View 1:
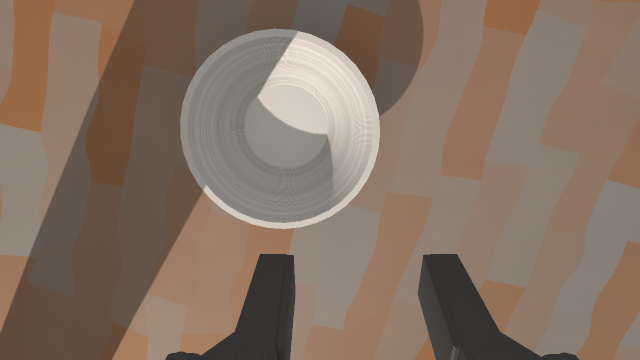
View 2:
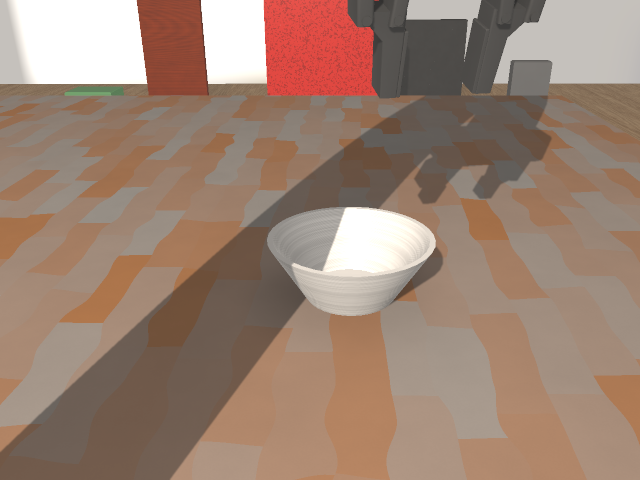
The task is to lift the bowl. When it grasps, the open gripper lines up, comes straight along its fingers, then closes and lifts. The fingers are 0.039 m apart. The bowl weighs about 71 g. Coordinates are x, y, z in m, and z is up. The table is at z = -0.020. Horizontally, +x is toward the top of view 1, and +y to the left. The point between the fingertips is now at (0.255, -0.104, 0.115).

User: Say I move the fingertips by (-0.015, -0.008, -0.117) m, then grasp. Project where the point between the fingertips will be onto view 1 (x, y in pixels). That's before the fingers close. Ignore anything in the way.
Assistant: (354, 207)

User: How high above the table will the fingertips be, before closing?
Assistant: 0.018 m

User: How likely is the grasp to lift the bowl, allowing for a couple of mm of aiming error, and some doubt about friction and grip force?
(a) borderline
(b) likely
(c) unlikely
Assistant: c

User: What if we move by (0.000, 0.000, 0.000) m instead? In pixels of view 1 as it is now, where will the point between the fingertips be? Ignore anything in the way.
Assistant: (357, 274)

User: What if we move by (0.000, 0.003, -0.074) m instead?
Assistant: (338, 204)

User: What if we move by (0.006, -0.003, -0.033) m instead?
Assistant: (359, 221)

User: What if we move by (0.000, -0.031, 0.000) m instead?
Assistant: (457, 275)

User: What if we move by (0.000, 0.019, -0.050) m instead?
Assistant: (303, 220)

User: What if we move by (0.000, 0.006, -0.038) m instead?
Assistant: (335, 230)

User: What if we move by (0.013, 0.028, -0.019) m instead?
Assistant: (273, 214)

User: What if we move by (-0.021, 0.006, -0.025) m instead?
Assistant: (335, 293)
